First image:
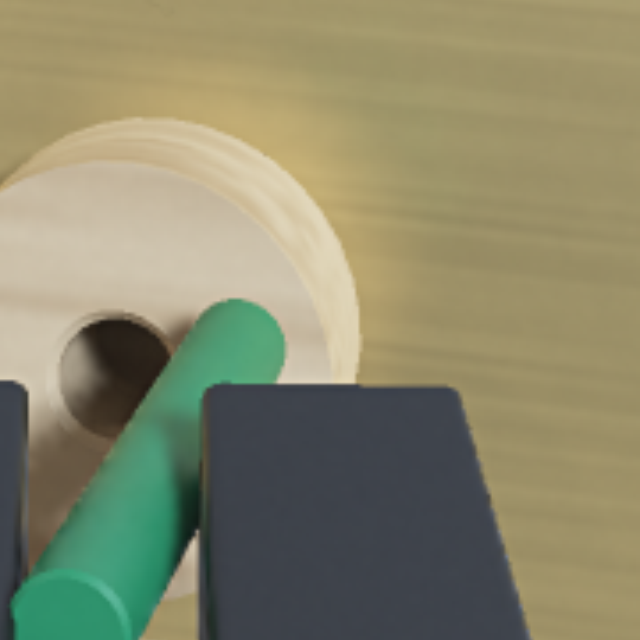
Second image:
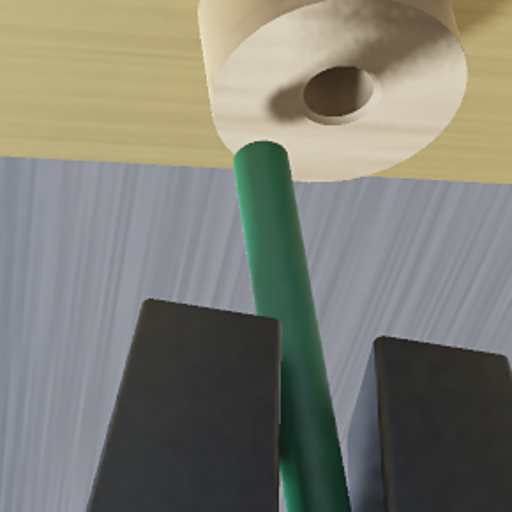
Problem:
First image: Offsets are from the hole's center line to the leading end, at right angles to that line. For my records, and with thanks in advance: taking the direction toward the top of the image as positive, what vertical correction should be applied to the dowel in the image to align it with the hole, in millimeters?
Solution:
-3 mm
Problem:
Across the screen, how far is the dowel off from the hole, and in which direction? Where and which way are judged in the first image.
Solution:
6 mm to the right
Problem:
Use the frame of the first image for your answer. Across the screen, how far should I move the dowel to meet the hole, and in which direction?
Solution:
6 mm to the left
